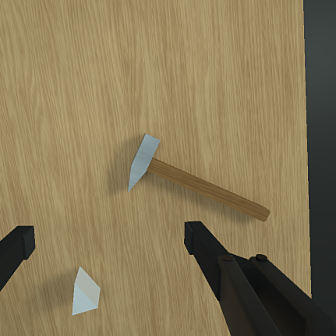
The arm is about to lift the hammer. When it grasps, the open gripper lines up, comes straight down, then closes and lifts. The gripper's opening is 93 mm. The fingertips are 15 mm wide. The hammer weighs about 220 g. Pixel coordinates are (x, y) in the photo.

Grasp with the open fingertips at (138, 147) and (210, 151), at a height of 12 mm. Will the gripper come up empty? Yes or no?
Yes
